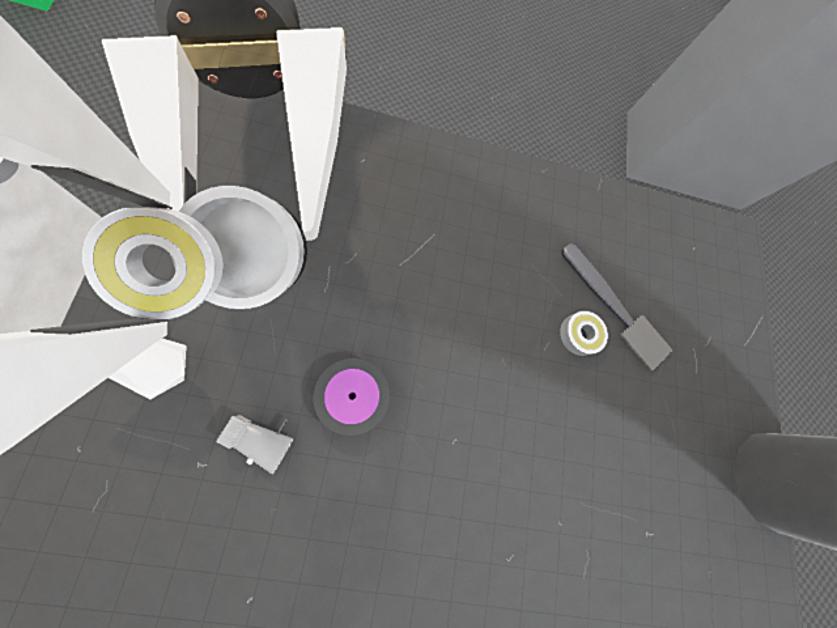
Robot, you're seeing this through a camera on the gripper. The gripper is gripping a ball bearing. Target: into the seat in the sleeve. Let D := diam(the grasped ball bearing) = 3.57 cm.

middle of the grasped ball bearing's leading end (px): (165, 261)
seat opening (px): (236, 249)
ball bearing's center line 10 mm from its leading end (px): (154, 264)
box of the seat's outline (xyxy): [181, 197, 288, 298]
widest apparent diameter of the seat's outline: 109 px
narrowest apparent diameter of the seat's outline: 98 px
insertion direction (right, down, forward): [-0.17, -0.19, 0.97]
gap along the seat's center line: 3.1 mm
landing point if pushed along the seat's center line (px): (169, 261)
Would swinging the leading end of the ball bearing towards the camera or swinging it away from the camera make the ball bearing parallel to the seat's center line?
towards
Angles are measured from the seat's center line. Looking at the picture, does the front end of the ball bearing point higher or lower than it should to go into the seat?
higher
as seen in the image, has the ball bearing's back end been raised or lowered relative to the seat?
it's been lowered.
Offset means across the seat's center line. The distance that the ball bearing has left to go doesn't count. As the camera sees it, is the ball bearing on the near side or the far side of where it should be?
the far side
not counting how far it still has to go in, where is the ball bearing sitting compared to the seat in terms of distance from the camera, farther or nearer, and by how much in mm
farther, 22.6 mm
